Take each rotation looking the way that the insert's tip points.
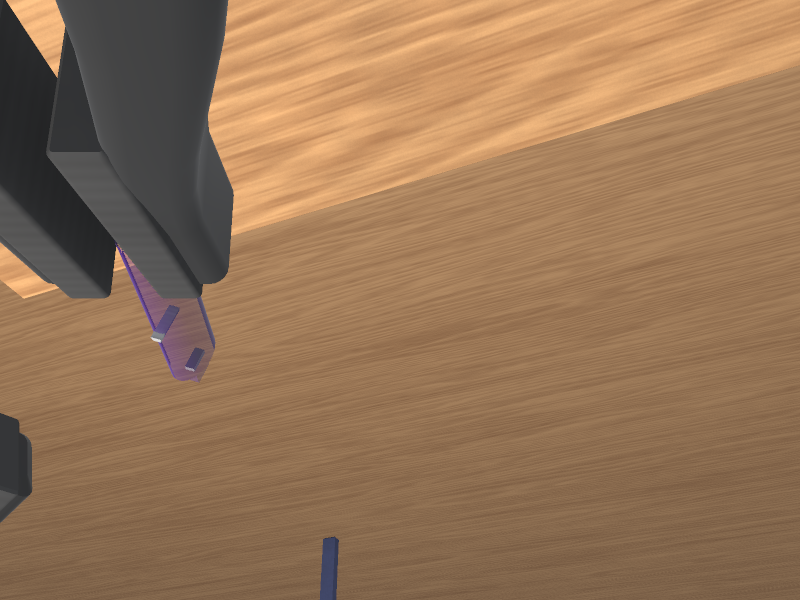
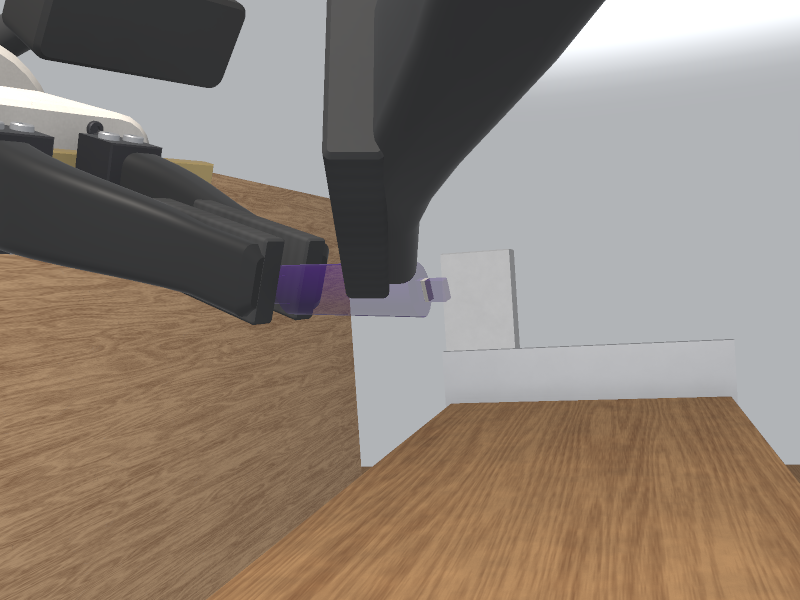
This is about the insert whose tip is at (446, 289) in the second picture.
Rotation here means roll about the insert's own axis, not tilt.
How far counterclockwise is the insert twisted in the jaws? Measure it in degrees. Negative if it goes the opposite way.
-18
